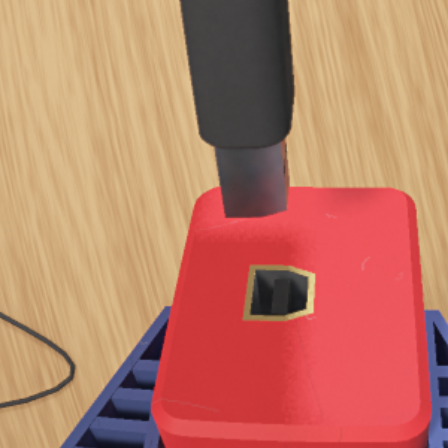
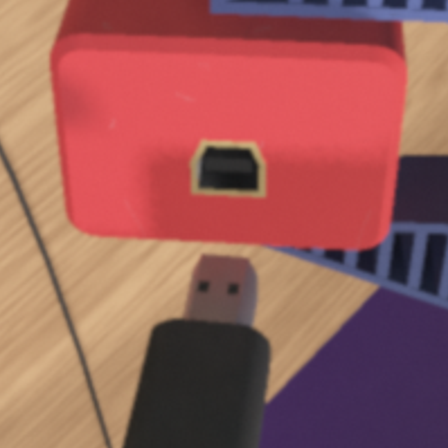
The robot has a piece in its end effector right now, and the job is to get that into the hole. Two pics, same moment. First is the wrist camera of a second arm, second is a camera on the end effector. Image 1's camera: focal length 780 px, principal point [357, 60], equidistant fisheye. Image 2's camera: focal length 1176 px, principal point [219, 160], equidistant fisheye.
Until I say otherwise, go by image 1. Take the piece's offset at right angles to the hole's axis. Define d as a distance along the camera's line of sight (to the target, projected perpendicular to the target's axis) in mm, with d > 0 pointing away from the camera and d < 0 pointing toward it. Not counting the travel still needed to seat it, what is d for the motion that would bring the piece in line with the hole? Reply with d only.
1

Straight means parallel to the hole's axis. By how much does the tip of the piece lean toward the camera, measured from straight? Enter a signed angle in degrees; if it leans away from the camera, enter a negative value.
4°

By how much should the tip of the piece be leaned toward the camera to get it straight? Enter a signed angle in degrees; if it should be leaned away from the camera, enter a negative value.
-4°

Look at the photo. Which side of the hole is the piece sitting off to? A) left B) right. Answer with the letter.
A

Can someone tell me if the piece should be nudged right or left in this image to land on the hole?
It should be nudged right.

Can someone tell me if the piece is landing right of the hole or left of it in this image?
It's landing left of it.
